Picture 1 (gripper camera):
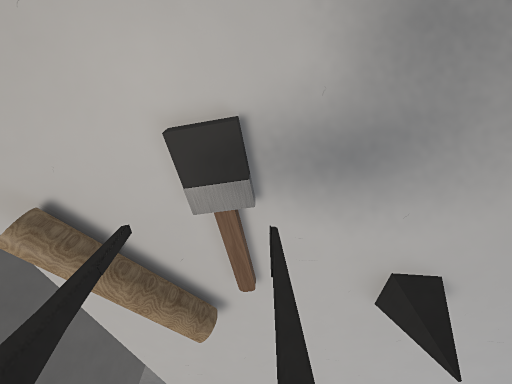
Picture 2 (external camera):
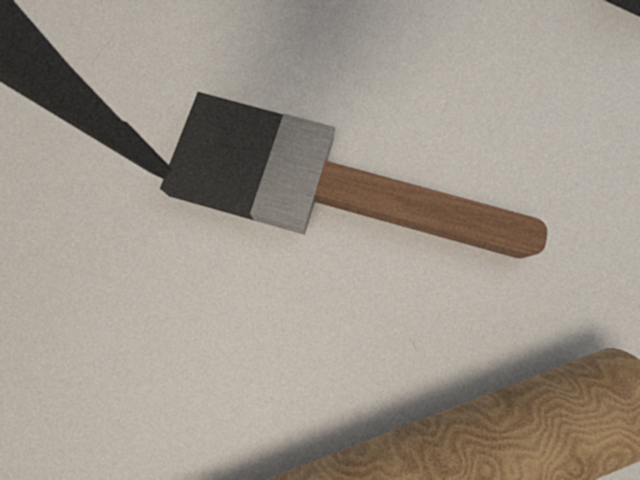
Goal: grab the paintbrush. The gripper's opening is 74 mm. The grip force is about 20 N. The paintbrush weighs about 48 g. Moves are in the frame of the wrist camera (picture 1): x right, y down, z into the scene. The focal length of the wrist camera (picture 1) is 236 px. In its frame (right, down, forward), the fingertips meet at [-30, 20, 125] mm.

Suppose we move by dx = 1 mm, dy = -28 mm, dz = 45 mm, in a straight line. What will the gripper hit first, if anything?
Nothing

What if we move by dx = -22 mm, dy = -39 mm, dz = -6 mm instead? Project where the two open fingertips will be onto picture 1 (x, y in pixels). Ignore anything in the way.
[81, 153] and [226, 153]

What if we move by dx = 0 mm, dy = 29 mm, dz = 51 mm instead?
[166, 257] and [265, 258]

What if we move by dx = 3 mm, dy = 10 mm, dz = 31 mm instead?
[159, 237] and [270, 237]

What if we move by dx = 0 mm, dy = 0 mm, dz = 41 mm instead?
[161, 219] and [266, 220]
